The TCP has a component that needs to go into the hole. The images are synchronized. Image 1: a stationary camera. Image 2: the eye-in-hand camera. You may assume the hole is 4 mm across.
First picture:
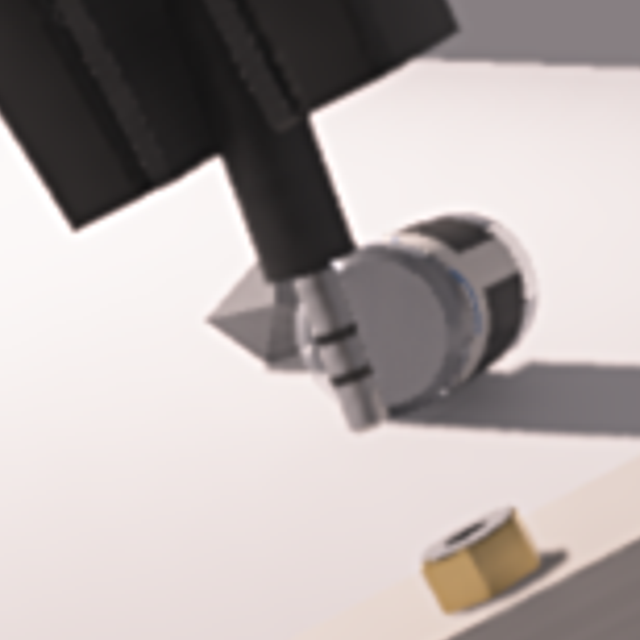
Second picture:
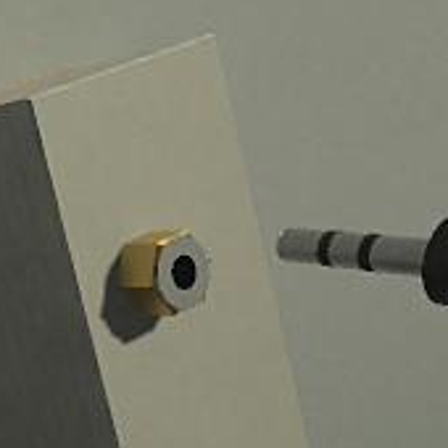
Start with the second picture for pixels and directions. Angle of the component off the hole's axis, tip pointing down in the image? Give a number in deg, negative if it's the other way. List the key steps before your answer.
Tip at [283, 243]
10 mm back along its center line: [397, 255]
If it were straight, that would be at [396, 238]
The difference has a component of 16.1 px down in the image
At about 10.89 px/mm, that's 16.1 / 10.89 = 1.5 mm
Its rear end leans asin(1.5 / 10) = 9° that way, so its tip points up in the image
Answer: -9

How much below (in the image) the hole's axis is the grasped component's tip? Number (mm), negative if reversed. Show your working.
Tip at [283, 243], hole at [183, 272]
Gap along the axis ≈ 11.2 mm
Pushed straight in, it lands at [180, 248]
Its miss has a component of 24.2 px up in the image
Scale that way ≈ 8.87 px/mm
Offset = 24.2 / 8.87 = 2.7 mm
Answer: -2.7
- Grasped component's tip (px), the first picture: [370, 428]
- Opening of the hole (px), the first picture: [466, 534]
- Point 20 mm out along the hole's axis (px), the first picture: [349, 317]
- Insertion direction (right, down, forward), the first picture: [0.46, 0.88, 0.09]
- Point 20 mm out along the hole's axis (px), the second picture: [385, 268]
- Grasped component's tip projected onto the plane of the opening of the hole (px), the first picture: [436, 549]
